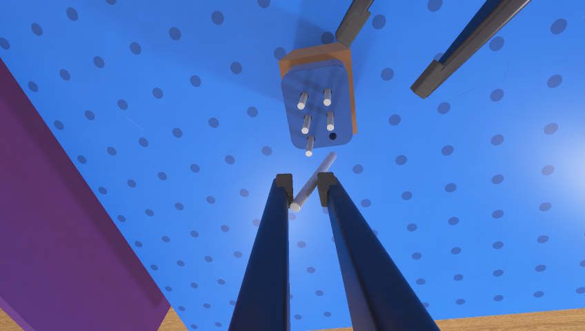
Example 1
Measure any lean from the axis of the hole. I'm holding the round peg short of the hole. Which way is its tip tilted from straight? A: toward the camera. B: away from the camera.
B
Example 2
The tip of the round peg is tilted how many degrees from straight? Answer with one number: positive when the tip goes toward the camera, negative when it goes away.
-2°
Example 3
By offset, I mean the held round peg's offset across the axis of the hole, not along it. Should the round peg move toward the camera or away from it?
away
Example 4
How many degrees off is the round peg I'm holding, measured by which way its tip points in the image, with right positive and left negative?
16°
